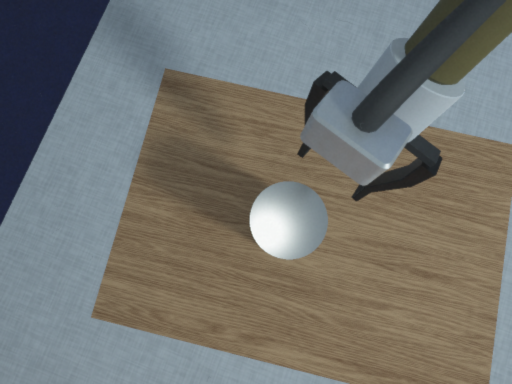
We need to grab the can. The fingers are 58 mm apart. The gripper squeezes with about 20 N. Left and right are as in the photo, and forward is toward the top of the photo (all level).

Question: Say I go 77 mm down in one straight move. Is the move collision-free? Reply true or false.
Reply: true
